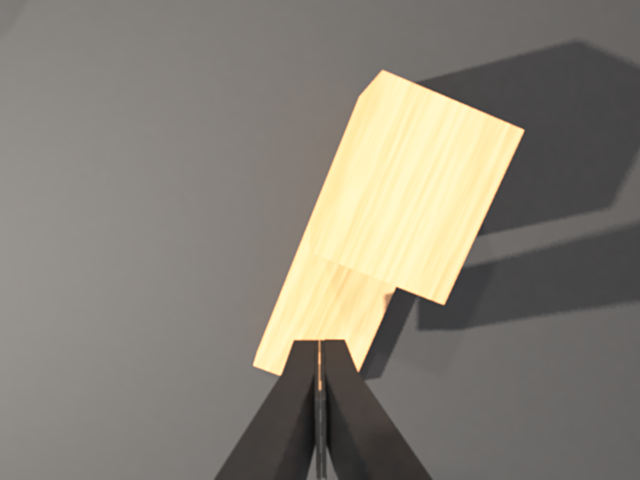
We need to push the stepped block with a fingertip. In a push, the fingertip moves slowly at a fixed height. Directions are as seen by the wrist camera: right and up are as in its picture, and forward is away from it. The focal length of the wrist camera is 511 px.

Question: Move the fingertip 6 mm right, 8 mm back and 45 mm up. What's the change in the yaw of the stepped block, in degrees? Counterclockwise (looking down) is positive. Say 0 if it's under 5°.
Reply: -8
